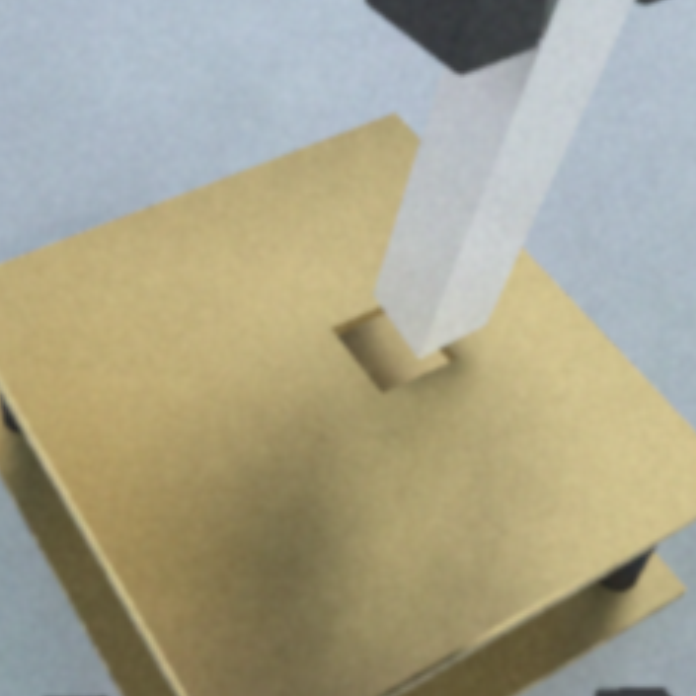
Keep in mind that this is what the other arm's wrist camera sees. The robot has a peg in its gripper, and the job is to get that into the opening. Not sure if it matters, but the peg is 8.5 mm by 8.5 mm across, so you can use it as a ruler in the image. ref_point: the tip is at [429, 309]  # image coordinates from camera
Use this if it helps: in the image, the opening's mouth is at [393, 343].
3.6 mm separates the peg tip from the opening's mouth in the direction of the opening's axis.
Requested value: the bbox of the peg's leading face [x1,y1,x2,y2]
[372, 262, 485, 359]

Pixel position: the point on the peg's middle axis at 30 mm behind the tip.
[496, 132]

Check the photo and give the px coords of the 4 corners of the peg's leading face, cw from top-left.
[372, 294], [439, 262], [485, 325], [418, 359]

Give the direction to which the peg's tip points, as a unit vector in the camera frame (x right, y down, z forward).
[-0.09, 0.55, 0.83]

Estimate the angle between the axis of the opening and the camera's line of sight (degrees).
38.9°

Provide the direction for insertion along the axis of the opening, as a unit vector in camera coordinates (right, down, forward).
[-0.07, 0.68, 0.73]

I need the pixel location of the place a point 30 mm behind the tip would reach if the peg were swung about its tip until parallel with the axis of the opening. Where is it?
[482, 93]

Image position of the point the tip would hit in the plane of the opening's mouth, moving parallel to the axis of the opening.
[424, 331]

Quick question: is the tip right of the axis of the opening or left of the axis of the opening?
right

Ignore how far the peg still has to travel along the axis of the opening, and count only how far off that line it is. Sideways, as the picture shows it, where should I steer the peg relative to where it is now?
Further left

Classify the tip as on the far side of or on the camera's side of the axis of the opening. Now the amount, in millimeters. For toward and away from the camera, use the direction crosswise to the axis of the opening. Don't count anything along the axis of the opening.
far side, 2.5 mm

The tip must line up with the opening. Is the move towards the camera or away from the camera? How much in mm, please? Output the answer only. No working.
towards, 2.5 mm

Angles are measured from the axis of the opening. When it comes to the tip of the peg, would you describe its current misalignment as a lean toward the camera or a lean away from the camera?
Away

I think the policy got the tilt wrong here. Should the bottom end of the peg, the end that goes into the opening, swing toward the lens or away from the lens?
toward
